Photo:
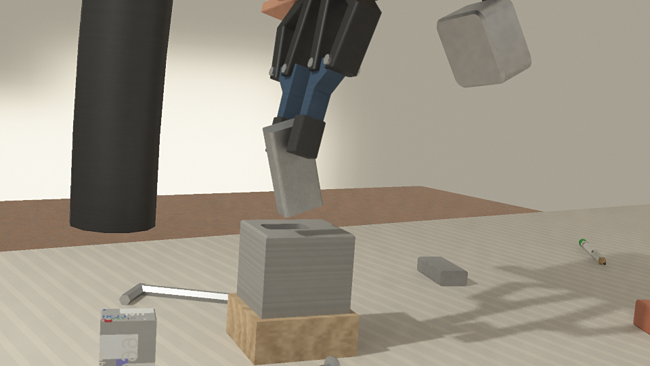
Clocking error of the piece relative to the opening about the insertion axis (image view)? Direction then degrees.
CCW 4 deg
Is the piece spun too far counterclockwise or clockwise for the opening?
Counterclockwise
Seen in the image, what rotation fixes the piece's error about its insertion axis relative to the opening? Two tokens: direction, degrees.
clockwise 4
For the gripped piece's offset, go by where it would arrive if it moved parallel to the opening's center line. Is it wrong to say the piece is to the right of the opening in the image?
No
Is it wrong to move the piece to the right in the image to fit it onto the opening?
Yes
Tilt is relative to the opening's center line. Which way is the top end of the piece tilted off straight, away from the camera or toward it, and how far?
Toward the camera, 14 degrees
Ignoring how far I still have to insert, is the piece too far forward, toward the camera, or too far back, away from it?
It's too far forward.
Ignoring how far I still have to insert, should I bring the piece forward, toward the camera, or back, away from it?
I should bring it back.
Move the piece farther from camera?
Yes
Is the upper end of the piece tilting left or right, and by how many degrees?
Left, 13 degrees
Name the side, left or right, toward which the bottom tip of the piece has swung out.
right
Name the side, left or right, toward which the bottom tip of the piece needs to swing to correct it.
left
